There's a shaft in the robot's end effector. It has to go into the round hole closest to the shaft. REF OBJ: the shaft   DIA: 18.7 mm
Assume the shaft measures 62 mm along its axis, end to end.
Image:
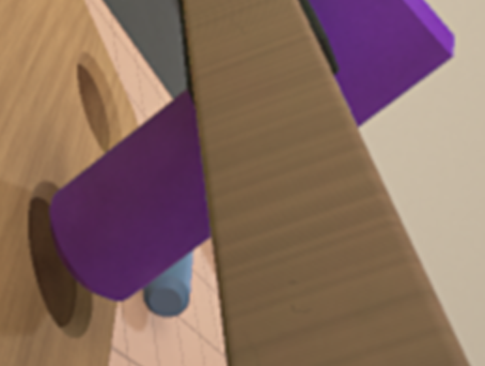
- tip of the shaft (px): (84, 250)
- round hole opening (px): (62, 256)
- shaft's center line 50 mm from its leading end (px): (346, 48)
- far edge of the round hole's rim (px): (83, 250)
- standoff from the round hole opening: 3.7 mm

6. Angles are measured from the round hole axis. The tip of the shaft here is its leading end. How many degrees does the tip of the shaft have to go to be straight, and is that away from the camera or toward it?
9°, toward the camera
